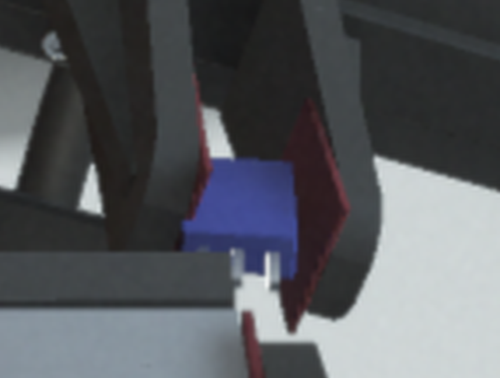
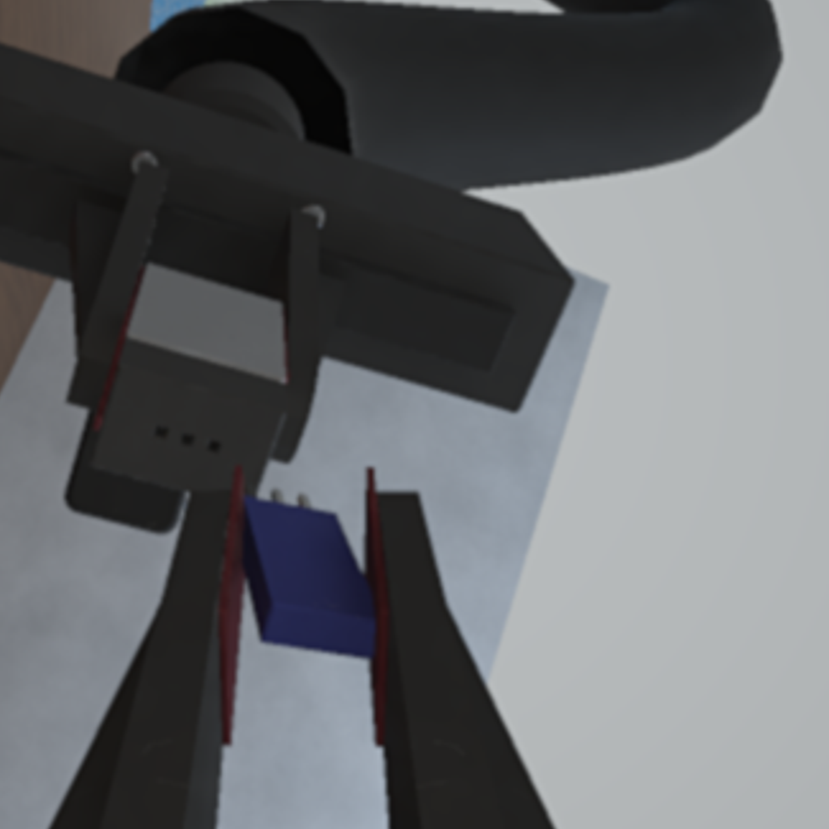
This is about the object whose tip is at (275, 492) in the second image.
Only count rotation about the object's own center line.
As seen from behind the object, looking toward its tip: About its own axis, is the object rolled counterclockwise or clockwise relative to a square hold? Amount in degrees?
15° clockwise
